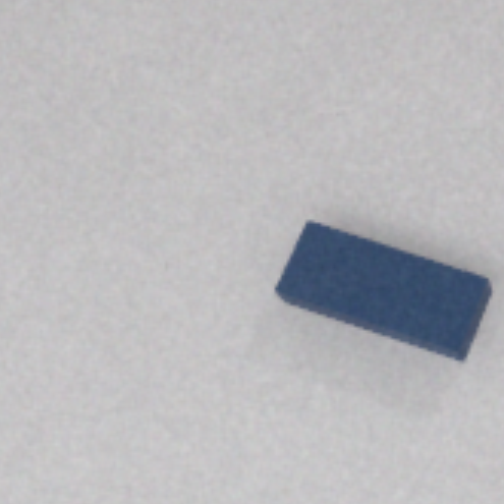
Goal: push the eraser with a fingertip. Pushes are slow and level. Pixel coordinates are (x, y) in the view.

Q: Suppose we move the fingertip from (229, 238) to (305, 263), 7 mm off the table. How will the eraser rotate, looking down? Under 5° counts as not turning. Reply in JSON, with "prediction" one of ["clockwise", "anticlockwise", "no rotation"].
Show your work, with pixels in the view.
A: In the view, it goes mostly right.
The center of mass is at (385, 290).
The push's line passes through the center of mass.
Pushing right, through the center of mass, slides it with almost no turn.
Answer: {"prediction": "no rotation"}
